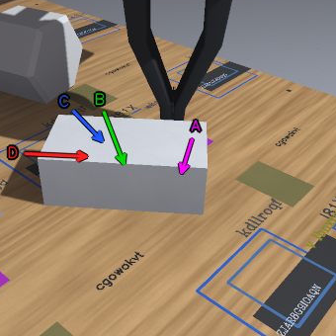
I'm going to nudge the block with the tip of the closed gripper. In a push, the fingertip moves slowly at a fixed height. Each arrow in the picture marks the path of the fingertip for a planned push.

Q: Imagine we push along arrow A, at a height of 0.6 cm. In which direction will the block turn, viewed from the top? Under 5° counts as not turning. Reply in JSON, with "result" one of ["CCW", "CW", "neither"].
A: {"result": "CW"}

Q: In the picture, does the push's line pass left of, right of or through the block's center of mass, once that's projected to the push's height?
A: Right of it

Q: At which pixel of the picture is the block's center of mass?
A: (127, 162)

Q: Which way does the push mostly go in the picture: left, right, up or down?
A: down

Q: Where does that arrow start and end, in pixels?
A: From (192, 139) to (181, 172)
